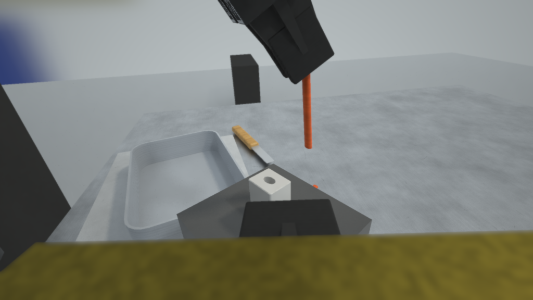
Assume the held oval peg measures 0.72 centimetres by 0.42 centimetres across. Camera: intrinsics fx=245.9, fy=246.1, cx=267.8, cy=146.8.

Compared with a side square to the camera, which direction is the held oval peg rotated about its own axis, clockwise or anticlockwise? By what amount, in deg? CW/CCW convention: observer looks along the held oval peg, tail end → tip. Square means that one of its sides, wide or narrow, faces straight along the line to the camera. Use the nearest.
Can't tell exactly from this view: probably between 2.0 degrees anticlockwise and 33.0 degrees anticlockwise. I'd look again from closer, or from another side.
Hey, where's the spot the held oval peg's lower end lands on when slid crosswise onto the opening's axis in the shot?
(268, 169)
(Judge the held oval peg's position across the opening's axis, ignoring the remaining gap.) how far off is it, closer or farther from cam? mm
farther, 26 mm
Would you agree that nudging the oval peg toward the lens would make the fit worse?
No
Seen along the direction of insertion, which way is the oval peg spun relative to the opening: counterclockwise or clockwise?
It's spun clockwise.
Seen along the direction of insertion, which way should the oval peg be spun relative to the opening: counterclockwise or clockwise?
It should be spun counterclockwise.
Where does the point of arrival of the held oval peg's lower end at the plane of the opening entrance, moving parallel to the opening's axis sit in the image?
(307, 156)
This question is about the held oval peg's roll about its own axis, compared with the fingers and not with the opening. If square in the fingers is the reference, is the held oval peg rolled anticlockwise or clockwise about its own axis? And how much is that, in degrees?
Hard to tell from this view: probably between 27.0 degrees clockwise and 4.0 degrees anticlockwise. A closer look or another angle would help.
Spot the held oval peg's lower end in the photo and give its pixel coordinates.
(308, 146)
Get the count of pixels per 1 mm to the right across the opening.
1.8
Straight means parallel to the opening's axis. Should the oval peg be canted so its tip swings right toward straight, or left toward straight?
Left
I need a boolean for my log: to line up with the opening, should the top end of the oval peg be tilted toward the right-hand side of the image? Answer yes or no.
yes
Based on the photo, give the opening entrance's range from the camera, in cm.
14.0 cm
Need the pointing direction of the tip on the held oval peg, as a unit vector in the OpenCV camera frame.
[0.10, 0.88, 0.46]
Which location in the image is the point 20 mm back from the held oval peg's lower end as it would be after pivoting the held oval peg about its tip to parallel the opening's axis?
(309, 117)
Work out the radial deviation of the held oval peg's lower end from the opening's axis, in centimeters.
3.5 cm
